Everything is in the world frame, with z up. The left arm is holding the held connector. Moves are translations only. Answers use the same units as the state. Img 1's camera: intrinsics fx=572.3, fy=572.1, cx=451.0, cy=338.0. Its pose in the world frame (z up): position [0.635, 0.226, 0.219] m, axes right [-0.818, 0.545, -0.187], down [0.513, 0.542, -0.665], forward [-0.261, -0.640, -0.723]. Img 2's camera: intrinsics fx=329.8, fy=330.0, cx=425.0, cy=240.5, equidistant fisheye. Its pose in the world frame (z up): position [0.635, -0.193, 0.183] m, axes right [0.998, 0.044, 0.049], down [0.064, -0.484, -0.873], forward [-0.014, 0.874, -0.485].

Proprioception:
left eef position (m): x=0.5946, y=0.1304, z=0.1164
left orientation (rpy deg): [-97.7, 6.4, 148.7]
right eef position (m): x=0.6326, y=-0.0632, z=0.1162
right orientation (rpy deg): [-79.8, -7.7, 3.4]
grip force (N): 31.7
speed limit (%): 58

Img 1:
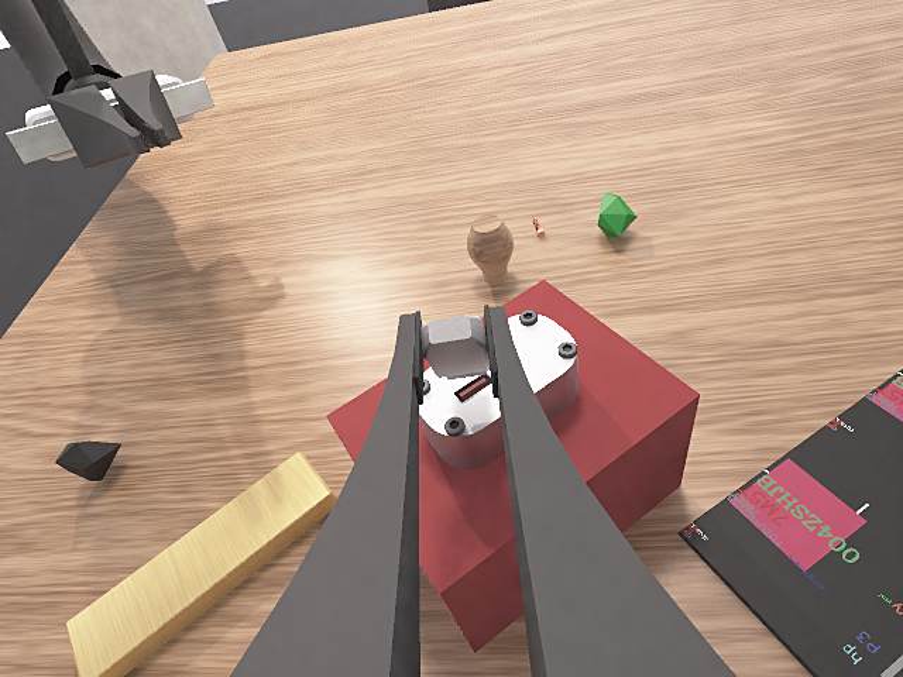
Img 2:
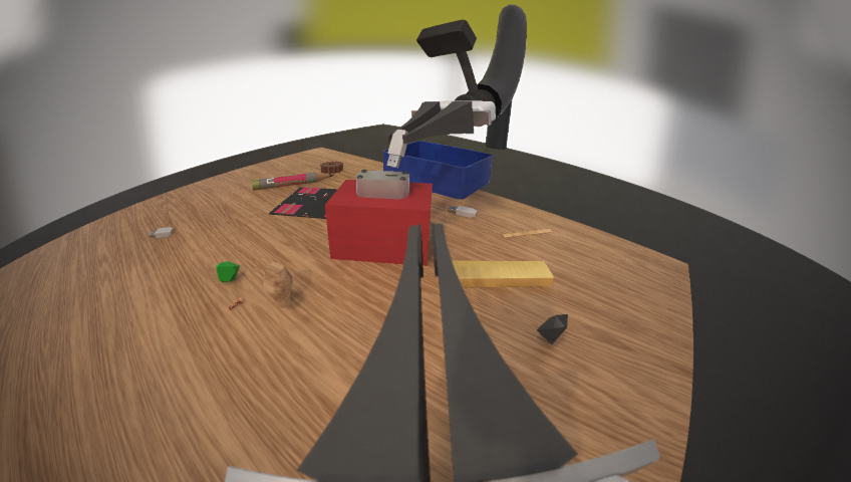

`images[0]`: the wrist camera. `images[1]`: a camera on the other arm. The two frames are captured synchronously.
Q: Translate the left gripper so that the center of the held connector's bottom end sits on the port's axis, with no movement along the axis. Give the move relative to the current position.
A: x=-0.0009, y=-0.0001, z=0.0000
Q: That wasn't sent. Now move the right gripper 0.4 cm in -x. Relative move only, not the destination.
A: x=-0.0040, y=0.0000, z=0.0000
